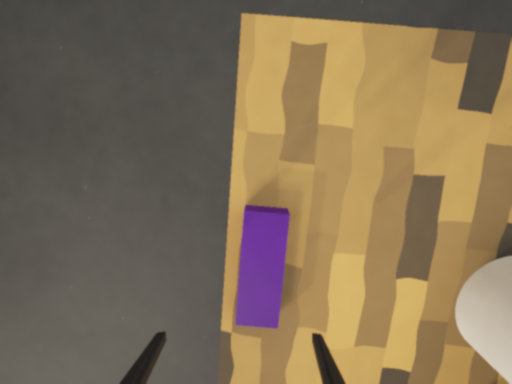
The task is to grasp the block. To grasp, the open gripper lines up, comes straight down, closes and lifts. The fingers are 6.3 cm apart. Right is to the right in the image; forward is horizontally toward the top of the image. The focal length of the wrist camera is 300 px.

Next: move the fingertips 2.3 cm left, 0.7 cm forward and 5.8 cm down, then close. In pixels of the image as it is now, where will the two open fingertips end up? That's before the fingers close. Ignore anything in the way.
(157, 264) and (258, 264)

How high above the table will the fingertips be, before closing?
0.8 cm

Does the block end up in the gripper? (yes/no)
no

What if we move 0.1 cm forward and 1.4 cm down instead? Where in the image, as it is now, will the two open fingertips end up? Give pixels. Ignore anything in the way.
(175, 315) and (307, 316)

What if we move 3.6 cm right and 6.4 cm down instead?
(253, 272) and (352, 272)

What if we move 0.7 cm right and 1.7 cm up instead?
(169, 364) and (336, 366)

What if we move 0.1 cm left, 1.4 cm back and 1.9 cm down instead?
(178, 336) and (303, 337)

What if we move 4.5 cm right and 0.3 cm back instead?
(269, 343) and (416, 344)

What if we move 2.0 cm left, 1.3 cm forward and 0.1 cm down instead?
(119, 305) and (265, 306)

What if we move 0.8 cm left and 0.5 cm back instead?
(148, 345) and (292, 346)
